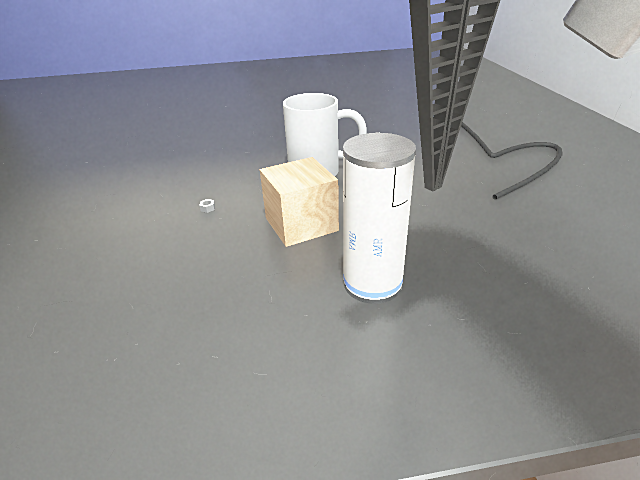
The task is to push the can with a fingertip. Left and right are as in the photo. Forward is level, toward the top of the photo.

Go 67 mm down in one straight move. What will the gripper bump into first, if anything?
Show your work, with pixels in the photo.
Path of the gripper's tip: [433, 187] to [422, 265]
Height above the table: 121 mm to 54 mm
Nothing is in the way.
Answer: Nothing
